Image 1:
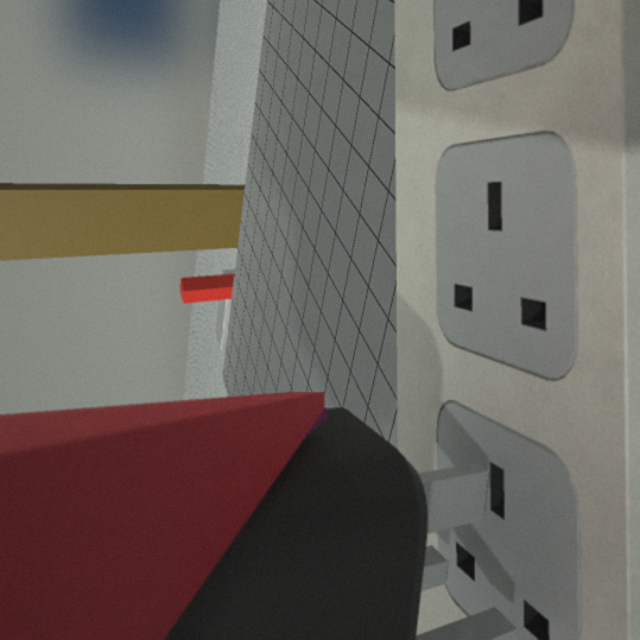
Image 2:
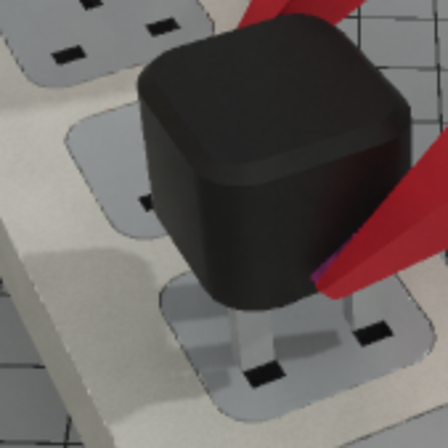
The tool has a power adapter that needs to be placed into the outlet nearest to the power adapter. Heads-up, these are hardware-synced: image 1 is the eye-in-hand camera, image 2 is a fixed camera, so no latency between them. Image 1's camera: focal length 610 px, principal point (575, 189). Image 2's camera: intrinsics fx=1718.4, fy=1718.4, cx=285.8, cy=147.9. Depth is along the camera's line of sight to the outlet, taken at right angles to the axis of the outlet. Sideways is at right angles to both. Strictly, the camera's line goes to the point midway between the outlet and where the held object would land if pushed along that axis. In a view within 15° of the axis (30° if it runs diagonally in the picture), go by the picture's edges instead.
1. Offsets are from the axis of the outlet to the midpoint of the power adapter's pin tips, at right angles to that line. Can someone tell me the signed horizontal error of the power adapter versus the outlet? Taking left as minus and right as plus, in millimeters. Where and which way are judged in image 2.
-1.5 mm
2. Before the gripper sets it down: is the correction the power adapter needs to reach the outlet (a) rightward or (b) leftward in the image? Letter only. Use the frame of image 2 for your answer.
a
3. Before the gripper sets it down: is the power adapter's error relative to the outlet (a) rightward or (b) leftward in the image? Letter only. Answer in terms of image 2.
b
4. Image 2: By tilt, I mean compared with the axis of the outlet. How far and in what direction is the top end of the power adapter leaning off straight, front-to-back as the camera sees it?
6.3° away from the camera
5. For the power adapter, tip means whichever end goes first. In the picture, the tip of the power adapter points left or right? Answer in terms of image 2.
right
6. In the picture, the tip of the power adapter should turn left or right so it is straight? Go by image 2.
left
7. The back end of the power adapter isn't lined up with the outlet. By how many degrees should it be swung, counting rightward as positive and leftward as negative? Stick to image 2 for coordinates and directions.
+3.6°
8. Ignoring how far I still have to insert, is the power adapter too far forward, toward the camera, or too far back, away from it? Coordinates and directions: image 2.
It's too far forward.
